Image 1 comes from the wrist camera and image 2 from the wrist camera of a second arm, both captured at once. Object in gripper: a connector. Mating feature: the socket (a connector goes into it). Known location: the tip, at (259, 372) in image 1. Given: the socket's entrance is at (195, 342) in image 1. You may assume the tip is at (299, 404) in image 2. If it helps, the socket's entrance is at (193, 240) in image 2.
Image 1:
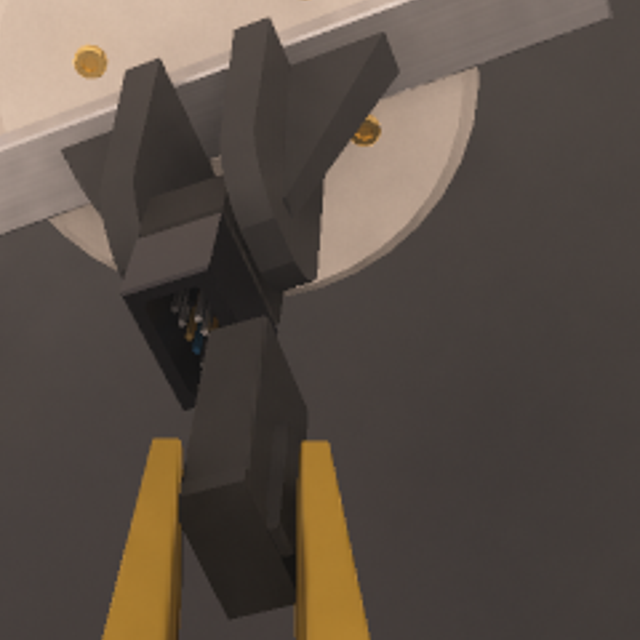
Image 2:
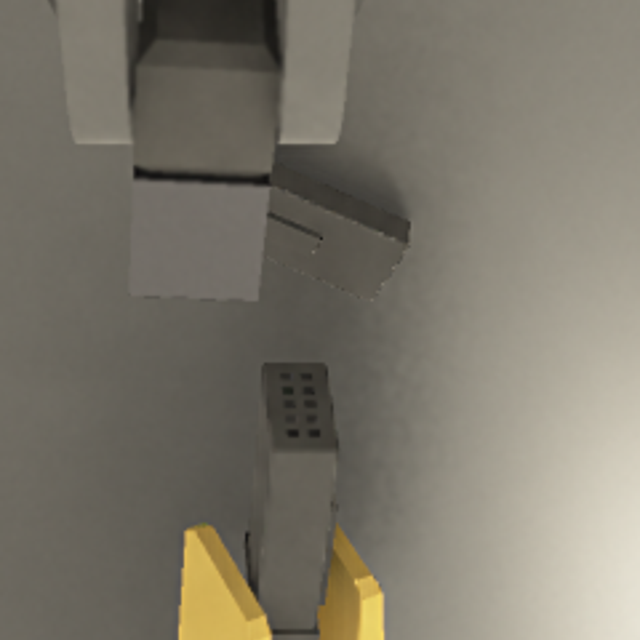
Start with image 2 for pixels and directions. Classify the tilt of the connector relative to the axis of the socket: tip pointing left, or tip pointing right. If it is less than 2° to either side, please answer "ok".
ok
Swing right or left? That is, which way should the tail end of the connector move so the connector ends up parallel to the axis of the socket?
left
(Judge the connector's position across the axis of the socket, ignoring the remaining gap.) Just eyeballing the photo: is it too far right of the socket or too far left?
It's too far right.
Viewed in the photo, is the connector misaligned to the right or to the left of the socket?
Right
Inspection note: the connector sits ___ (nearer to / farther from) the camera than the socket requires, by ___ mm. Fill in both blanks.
Nearer to, 2.6 mm
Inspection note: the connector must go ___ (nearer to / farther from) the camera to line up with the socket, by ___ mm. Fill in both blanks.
Farther from, 2.6 mm
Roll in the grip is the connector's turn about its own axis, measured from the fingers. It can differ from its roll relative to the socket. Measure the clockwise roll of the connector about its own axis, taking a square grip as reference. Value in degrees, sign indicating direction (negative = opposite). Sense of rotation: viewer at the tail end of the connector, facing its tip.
-22
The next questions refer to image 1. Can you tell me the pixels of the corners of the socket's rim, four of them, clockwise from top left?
(141, 302), (199, 285), (247, 380), (191, 396)
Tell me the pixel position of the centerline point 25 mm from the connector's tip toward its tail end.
(239, 529)
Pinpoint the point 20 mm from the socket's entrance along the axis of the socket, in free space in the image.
(170, 449)
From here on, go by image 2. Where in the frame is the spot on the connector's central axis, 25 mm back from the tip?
(282, 575)
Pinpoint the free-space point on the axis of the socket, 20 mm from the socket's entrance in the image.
(182, 402)
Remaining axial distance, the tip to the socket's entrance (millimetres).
16.2 mm
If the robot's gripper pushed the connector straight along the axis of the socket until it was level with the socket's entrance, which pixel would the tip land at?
(318, 271)
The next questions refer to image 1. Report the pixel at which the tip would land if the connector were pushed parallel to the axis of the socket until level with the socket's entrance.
(273, 289)
